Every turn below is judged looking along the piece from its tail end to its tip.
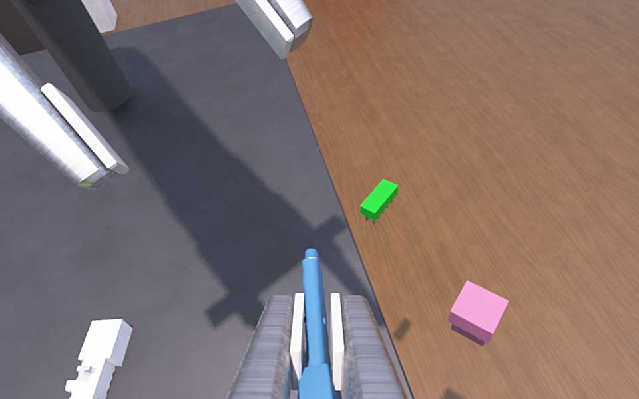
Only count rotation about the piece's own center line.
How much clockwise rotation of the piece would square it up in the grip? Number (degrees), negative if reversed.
15.9
